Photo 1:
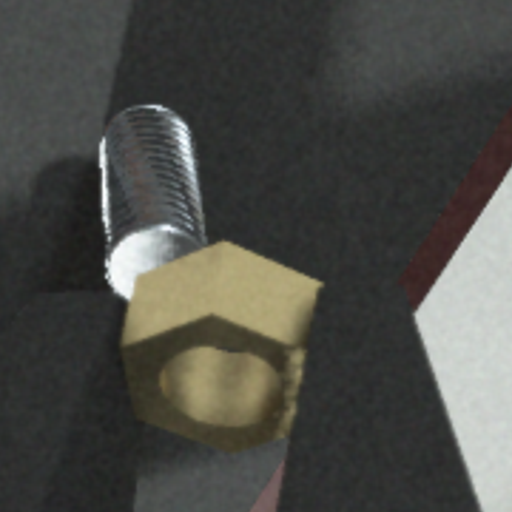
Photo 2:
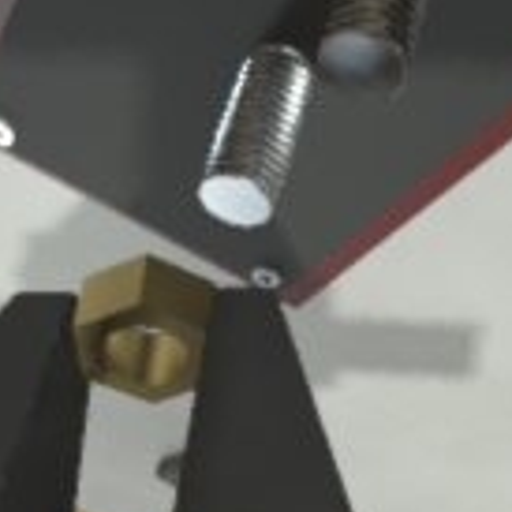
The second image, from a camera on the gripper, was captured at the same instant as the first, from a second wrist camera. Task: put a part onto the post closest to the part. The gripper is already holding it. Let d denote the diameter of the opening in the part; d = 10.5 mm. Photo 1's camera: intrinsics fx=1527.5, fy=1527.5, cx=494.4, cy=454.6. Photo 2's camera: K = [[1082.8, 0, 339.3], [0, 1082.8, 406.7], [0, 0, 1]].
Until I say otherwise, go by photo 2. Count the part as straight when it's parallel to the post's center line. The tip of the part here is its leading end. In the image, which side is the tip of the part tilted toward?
Left
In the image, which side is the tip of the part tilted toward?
Left
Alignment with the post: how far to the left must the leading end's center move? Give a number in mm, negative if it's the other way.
-5.0
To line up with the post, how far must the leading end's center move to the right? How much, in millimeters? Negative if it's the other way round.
5.0
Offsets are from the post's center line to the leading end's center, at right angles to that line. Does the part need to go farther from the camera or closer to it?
Closer to the camera, by 6.4 mm.
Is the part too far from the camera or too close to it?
Too far from the camera, by 6.4 mm.
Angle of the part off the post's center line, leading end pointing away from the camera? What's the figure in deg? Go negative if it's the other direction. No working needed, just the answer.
13
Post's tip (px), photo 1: (157, 268)
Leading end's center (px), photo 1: (234, 314)
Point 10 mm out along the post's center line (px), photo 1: (162, 332)
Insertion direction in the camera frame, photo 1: [-0.20, -0.67, 0.71]
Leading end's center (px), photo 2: (154, 304)
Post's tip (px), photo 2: (235, 201)
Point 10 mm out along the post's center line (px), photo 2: (212, 265)
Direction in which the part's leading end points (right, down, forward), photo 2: [0.01, -0.79, 0.61]
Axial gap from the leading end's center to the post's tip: 14.4 mm
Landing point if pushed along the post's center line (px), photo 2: (188, 214)
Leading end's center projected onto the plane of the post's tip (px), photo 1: (222, 222)
